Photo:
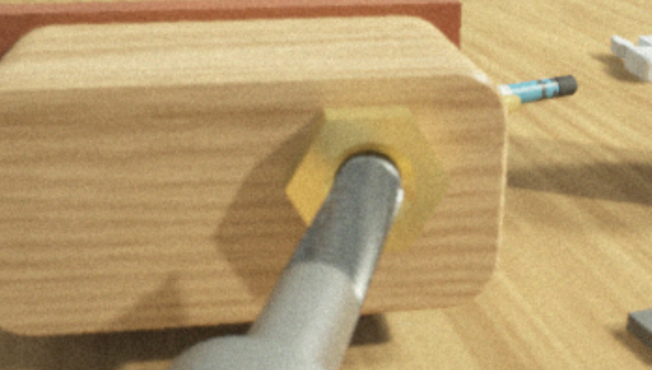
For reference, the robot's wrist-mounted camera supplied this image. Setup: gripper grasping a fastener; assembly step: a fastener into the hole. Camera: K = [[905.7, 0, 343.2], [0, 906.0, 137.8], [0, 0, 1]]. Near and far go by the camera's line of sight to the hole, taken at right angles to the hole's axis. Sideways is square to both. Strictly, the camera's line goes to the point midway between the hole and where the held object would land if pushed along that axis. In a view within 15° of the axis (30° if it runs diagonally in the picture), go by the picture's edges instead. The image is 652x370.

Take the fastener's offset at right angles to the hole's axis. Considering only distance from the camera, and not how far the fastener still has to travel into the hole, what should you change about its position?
Move it farther from the camera
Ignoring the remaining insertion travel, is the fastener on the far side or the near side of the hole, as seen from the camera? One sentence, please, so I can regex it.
It is on the near side.
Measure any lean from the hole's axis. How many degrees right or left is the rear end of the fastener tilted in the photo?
18° left.
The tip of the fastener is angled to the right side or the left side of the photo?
It is angled to the right side.
